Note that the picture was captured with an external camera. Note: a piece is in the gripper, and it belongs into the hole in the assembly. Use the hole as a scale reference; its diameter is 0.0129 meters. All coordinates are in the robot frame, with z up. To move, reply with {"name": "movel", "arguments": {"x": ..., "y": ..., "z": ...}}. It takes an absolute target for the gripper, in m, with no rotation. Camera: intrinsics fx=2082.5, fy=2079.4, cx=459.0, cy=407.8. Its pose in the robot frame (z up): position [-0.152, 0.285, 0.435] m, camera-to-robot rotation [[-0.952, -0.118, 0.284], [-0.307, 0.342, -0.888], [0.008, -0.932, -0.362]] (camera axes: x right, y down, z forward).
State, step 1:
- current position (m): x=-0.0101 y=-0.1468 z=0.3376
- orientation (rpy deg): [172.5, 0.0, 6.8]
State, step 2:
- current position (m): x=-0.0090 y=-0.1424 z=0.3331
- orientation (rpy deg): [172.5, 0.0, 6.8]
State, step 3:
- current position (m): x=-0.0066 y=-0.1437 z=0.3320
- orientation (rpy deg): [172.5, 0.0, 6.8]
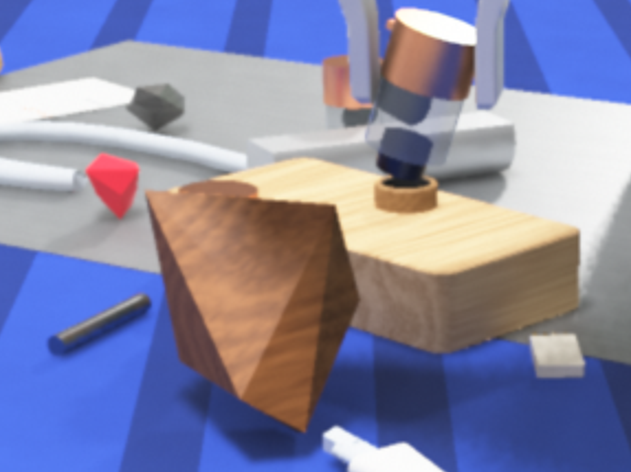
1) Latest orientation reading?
[172.5, 0.0, 6.8]

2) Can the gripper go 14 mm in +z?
{"name": "movel", "arguments": {"x": -0.0066, "y": -0.1437, "z": 0.3460}}

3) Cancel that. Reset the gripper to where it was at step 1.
{"name": "movel", "arguments": {"x": -0.0101, "y": -0.1468, "z": 0.3376}}
